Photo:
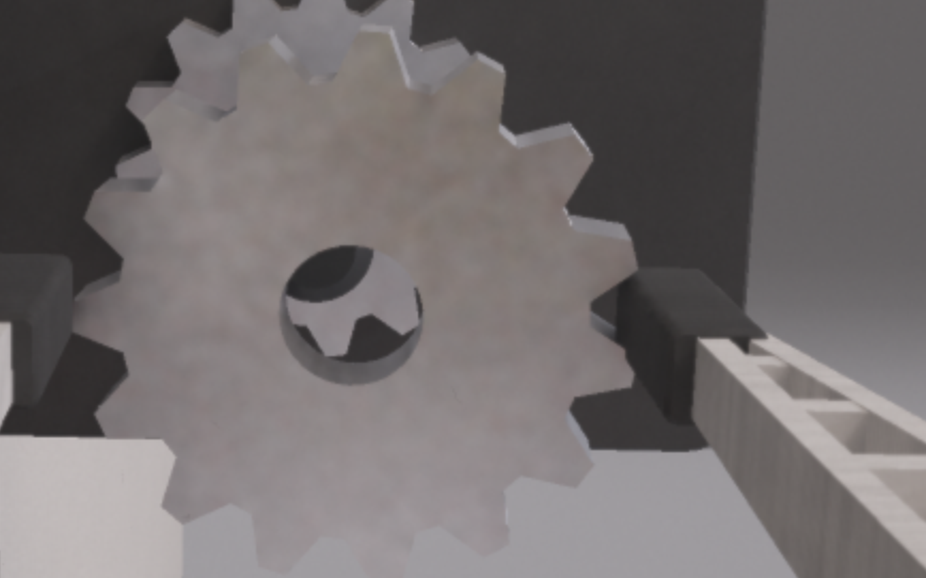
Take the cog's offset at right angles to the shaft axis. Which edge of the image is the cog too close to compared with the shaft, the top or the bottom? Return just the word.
bottom
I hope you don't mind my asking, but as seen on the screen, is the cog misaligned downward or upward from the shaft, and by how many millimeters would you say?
Downward, 1 mm
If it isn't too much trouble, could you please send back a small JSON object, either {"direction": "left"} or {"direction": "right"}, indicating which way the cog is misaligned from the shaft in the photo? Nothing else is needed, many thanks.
{"direction": "right"}
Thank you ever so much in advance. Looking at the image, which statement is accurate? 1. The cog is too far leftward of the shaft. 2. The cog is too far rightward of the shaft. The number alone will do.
2
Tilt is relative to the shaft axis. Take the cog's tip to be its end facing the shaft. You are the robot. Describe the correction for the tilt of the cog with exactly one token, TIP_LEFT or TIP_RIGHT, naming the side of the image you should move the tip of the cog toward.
TIP_LEFT
